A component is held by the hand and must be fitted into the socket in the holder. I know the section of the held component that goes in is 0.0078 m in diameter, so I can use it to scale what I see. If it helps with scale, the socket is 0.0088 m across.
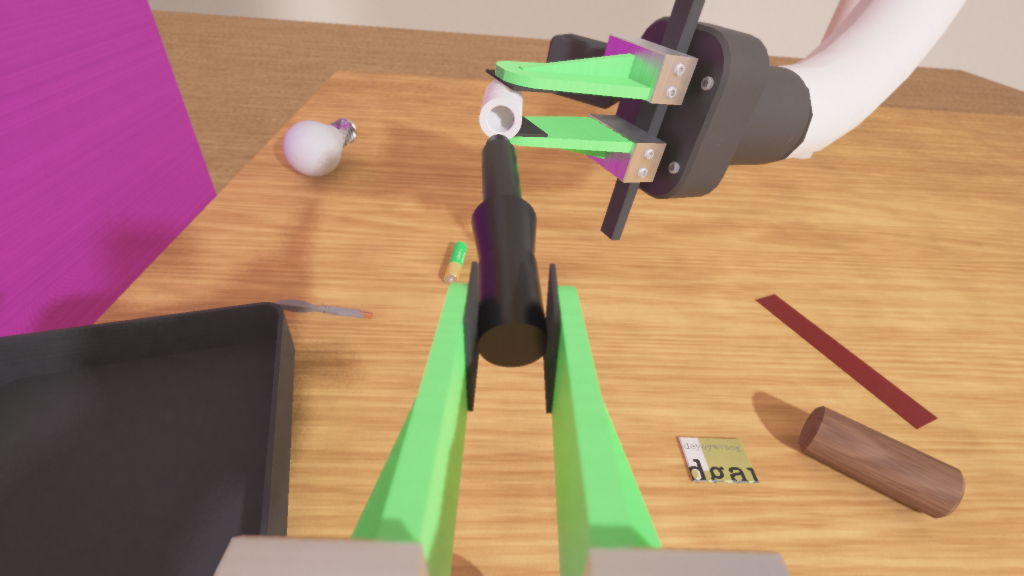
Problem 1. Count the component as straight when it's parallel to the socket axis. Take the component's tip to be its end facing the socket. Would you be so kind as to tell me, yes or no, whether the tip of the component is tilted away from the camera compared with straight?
No
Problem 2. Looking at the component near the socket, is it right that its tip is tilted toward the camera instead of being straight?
Yes
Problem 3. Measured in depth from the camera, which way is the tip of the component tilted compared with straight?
Toward the camera
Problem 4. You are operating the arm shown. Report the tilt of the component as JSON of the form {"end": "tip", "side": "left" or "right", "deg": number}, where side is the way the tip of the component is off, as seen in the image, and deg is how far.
{"end": "tip", "side": "left", "deg": 6}
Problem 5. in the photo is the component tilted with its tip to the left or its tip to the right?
left
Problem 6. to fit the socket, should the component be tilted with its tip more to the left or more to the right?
right
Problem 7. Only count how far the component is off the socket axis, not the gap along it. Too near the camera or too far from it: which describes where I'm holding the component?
Too far from it.
